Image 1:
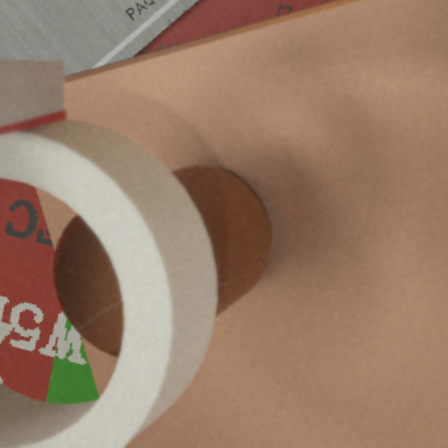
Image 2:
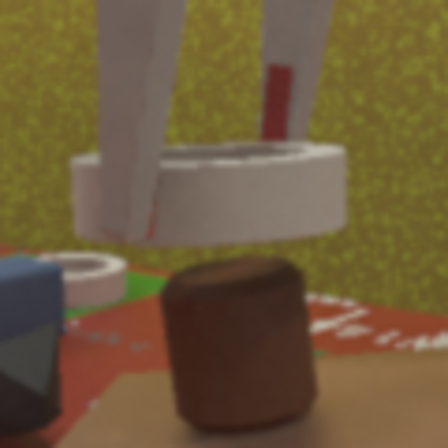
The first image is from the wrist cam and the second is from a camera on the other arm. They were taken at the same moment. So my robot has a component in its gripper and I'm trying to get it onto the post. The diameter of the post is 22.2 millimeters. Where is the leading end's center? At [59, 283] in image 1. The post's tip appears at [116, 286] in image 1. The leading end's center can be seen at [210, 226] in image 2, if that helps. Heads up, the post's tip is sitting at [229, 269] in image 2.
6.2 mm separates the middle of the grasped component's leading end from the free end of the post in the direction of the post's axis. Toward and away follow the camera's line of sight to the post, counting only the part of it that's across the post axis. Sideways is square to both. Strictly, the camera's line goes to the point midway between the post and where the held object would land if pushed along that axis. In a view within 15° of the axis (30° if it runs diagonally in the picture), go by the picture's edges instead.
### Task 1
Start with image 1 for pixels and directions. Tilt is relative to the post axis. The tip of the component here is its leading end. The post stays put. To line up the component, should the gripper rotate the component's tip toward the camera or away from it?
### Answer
Rotate the tip 6° toward the camera.

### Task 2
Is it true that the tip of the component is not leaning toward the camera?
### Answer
Yes

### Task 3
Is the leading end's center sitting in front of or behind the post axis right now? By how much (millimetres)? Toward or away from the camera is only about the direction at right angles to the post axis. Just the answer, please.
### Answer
2 mm behind

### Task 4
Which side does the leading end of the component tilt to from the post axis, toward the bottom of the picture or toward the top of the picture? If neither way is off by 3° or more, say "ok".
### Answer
ok
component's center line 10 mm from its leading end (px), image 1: [2, 310]
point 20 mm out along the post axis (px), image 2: [210, 137]
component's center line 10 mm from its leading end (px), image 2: [208, 160]
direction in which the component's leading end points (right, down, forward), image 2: [0.05, 0.99, 0.09]
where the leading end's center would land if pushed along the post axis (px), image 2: [216, 266]
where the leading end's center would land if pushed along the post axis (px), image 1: [92, 265]
